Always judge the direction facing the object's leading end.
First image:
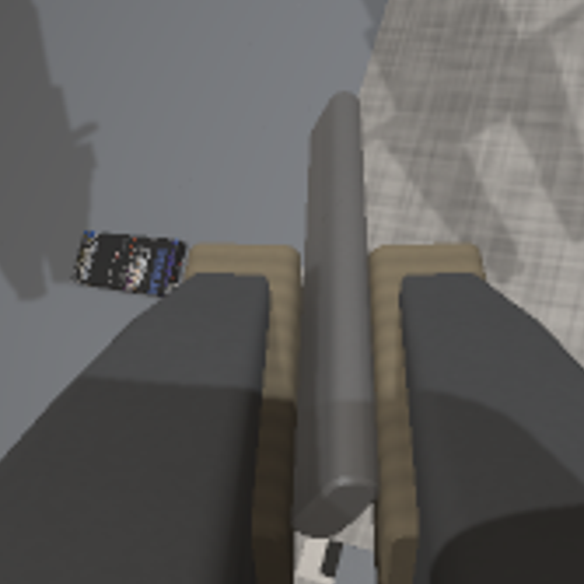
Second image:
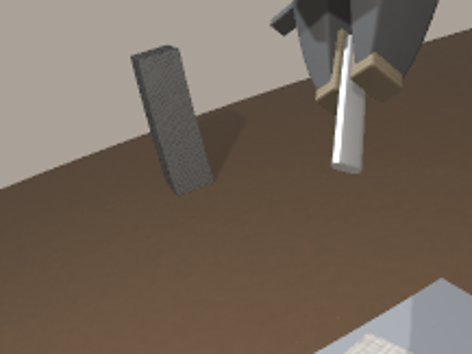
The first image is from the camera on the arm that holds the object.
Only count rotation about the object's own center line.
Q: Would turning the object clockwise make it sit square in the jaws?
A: Yes
